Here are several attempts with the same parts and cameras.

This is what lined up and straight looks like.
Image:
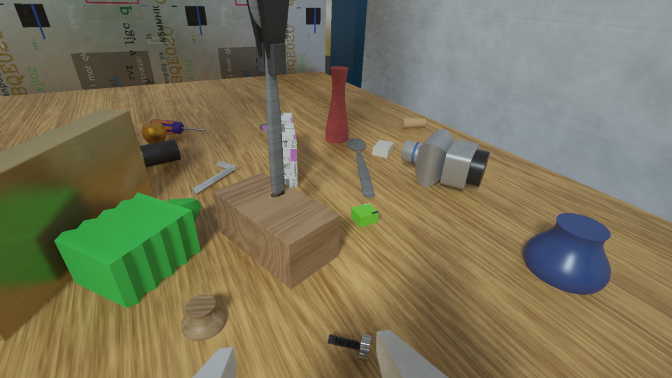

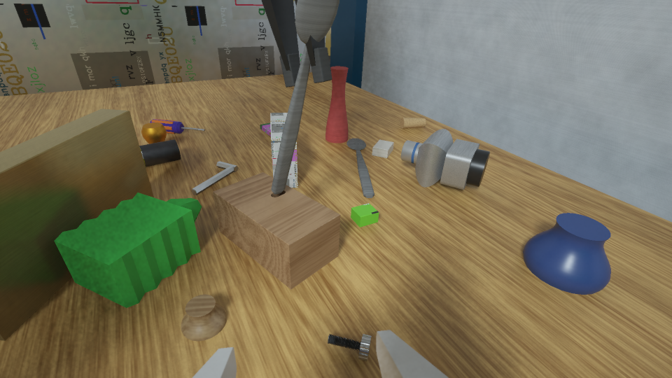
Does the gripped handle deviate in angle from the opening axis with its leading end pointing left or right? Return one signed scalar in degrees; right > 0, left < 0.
-11
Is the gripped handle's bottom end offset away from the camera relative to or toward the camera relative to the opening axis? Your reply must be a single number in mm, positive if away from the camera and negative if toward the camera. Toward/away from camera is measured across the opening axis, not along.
-2.5
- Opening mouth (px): [278, 193]
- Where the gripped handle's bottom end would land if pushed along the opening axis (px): [277, 195]

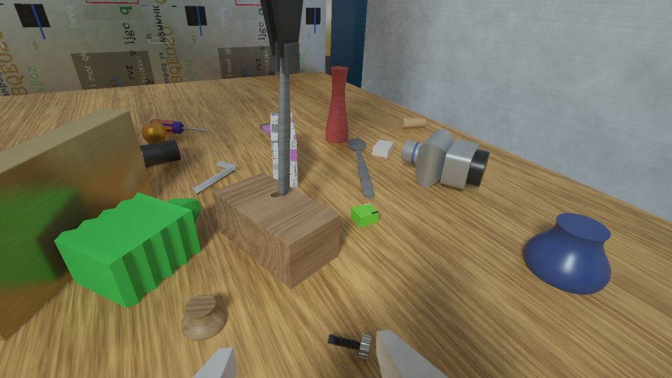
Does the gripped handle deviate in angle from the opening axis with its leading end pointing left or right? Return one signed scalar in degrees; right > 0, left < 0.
-3
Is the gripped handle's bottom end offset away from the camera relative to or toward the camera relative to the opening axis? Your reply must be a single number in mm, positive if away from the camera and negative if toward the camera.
-3.1
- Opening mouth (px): [278, 193]
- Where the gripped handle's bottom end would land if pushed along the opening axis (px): [284, 195]

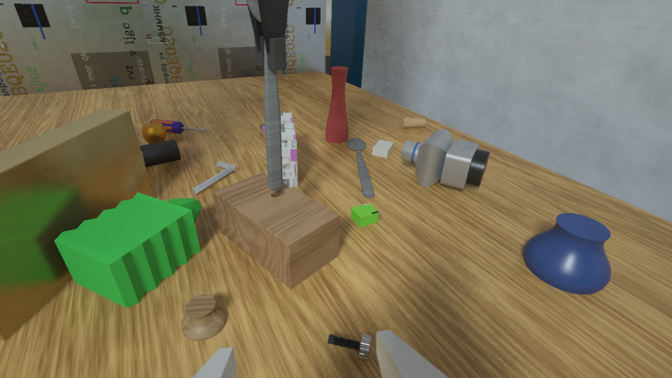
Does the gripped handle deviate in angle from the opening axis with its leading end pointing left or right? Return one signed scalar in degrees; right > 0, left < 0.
-1
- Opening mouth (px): [278, 193]
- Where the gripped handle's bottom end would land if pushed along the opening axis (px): [276, 193]

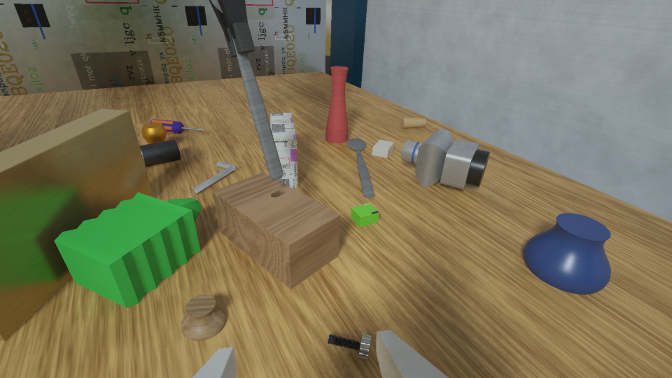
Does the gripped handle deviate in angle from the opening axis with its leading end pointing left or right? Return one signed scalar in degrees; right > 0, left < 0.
12
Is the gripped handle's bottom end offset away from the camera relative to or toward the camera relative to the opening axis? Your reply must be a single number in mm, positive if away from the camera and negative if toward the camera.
-0.5
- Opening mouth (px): [278, 193]
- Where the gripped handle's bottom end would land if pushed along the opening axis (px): [278, 193]

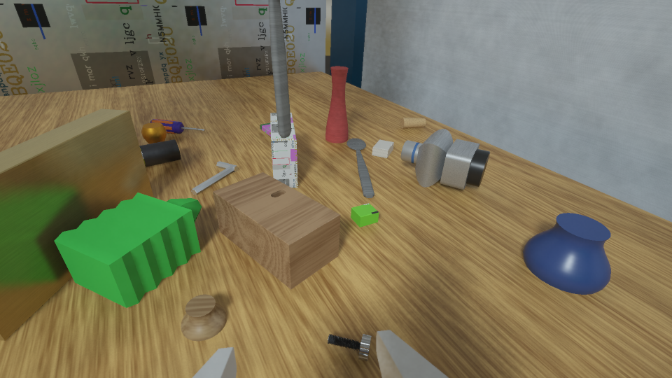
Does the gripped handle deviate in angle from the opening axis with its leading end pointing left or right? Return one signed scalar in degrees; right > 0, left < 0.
2
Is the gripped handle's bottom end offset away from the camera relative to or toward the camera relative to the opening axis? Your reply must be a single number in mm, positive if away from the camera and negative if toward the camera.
5.9
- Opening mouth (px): [278, 193]
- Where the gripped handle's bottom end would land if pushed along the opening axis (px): [287, 189]

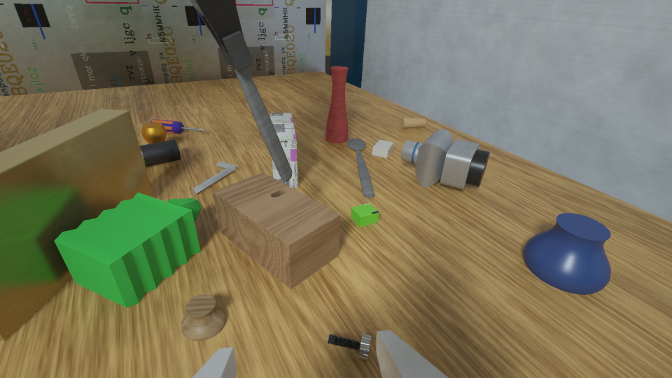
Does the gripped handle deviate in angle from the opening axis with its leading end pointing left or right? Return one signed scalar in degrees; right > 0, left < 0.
16
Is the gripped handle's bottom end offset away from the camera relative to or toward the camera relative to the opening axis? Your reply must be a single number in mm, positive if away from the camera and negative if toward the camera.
-4.5
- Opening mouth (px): [278, 193]
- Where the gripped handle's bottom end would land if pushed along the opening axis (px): [289, 195]
